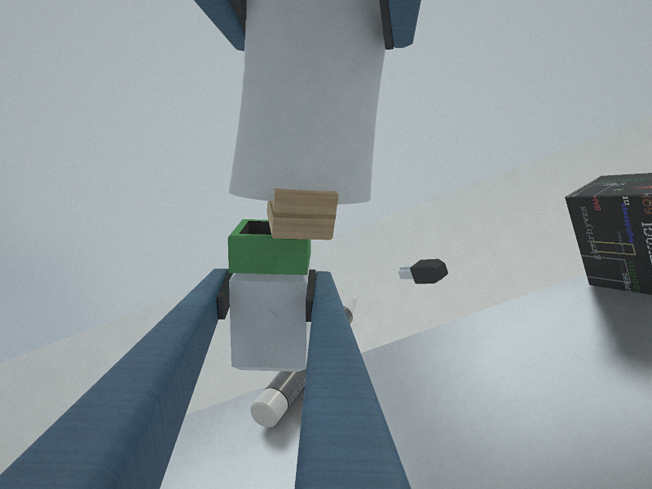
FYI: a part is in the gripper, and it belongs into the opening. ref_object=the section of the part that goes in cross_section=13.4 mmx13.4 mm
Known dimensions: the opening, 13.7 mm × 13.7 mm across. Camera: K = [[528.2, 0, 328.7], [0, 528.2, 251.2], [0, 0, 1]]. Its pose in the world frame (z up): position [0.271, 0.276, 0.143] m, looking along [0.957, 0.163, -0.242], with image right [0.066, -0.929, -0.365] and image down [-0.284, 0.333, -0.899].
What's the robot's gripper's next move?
Tilt the part's tail end 5° left and 10° away from the camera, pivoting on its tip. Twist it 12° clockwise, as seen from its tail end. Move the part 6.0 mm left and 6.7 mm away from the camera. Then guide it straight in.

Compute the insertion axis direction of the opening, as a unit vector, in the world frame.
[-0.01, 0.39, -0.92]

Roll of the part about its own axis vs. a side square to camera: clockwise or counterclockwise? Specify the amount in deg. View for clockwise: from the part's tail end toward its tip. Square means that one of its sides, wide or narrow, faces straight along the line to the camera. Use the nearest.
Counterclockwise, 10°

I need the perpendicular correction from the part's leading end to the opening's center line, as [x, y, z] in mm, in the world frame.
[5.8, 6.4, 2.6]

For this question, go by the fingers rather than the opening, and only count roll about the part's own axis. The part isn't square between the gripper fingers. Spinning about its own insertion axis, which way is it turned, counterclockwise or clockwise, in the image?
counterclockwise

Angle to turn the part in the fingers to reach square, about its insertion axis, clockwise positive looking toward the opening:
+23°

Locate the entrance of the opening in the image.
(272, 227)

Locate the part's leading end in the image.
(298, 227)

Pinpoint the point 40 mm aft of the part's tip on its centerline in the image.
(317, 40)

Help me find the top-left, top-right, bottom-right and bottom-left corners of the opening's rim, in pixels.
(248, 220), (302, 222), (299, 235), (238, 233)

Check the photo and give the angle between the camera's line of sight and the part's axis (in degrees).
67°

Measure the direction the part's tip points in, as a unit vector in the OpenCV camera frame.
[-0.12, 0.89, 0.43]

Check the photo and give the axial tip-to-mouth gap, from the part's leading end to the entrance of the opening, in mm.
1.7 mm

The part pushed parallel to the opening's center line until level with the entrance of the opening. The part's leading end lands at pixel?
(298, 234)
